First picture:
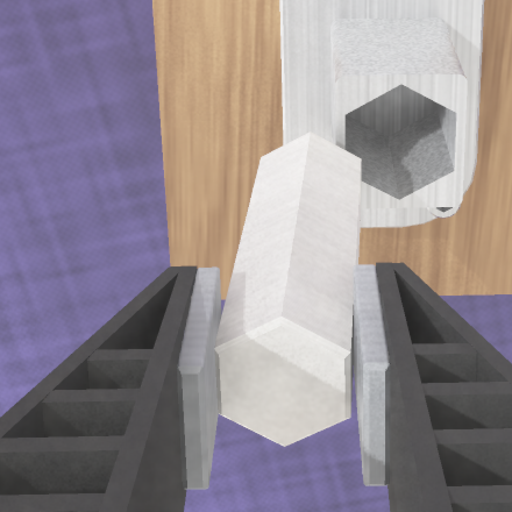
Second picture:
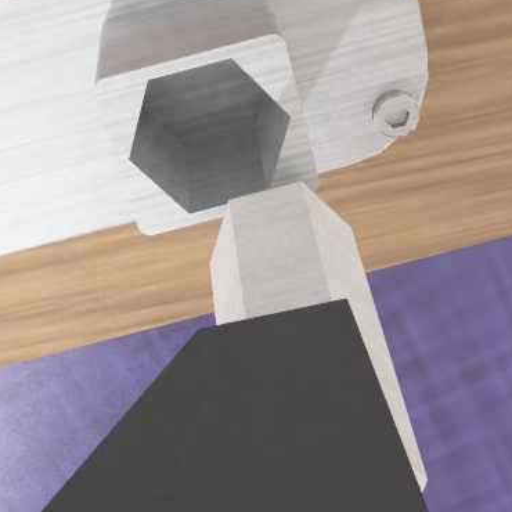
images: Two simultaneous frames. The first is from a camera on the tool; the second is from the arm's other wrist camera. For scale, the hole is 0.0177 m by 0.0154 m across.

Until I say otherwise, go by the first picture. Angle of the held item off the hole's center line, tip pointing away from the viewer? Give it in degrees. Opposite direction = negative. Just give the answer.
0.6
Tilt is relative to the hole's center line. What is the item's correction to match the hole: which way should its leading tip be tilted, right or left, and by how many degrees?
Left, 4.3 degrees
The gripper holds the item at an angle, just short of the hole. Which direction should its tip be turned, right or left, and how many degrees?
Left, 4.3 degrees
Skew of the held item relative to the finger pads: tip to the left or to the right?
Right
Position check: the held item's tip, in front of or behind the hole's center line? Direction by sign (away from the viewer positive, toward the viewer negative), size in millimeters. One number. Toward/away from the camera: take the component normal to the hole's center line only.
3.1
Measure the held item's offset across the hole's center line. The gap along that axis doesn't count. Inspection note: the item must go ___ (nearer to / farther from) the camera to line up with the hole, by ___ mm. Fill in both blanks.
Nearer to, 3.1 mm
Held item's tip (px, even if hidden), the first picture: x=311, y=181
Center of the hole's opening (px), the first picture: x=400, y=143
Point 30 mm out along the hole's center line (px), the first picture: x=423, y=256
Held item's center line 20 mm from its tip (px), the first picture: x=300, y=257
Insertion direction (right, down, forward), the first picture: [-0.01, -0.36, 0.93]
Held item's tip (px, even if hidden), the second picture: x=279, y=243
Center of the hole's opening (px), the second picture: x=209, y=138
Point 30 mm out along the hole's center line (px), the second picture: x=222, y=257
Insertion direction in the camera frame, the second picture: [-0.10, -0.50, 0.86]
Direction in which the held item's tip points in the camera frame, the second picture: [-0.11, -0.56, 0.82]
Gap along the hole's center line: 2.8 mm
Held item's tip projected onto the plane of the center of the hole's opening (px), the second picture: x=277, y=232
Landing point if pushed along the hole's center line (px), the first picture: x=311, y=172
